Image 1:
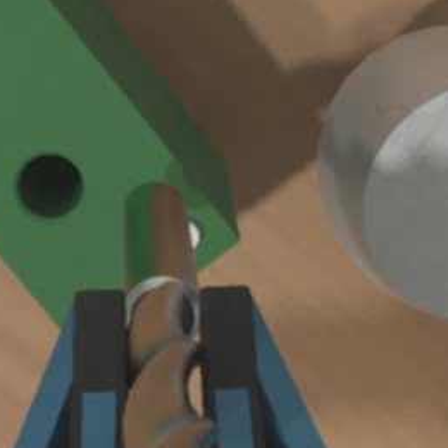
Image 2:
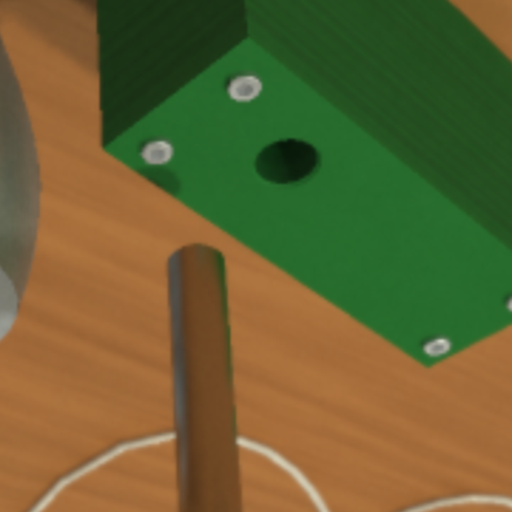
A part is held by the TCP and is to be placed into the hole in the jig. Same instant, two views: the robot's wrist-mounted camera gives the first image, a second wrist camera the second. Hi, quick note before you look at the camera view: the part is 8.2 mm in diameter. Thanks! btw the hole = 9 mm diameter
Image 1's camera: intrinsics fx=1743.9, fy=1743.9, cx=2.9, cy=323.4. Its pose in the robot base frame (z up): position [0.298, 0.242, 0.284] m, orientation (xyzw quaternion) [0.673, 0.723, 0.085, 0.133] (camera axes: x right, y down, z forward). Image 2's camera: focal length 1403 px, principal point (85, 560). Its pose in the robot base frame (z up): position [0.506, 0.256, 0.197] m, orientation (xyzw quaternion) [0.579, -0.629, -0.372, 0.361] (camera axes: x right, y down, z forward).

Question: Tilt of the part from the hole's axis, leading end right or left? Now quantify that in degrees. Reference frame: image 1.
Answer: 1° left
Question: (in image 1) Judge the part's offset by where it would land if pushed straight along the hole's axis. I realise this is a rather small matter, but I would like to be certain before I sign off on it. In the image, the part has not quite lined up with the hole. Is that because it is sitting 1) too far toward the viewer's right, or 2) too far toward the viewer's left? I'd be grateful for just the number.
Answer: 1
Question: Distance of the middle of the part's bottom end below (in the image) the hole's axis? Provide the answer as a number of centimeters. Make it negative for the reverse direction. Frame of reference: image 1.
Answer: -0.06
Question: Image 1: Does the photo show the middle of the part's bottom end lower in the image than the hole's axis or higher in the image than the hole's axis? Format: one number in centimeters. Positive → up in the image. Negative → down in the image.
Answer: 0.06
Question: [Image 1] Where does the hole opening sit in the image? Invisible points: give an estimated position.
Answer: (50, 187)
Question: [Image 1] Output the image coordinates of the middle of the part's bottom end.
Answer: (154, 211)
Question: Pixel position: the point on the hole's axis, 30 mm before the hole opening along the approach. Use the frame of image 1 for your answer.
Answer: (37, 244)
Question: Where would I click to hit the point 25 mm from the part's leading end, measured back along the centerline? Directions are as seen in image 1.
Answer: (158, 264)
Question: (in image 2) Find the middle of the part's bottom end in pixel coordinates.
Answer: (195, 258)
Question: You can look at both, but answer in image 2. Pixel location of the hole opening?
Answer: (286, 164)
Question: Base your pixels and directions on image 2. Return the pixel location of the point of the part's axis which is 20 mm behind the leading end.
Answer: (202, 376)
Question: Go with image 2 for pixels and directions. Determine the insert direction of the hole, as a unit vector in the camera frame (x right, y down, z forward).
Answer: [-0.02, -0.89, 0.46]
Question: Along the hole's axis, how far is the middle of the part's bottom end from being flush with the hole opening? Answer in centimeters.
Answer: 1.50 cm
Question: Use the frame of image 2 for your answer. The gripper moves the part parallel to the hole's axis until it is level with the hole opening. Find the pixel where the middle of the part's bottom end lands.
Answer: (189, 178)
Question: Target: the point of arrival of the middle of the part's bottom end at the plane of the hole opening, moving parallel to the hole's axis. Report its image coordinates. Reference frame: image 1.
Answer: (154, 184)
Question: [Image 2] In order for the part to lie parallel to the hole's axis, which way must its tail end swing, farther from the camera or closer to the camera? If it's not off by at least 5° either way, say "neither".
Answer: neither
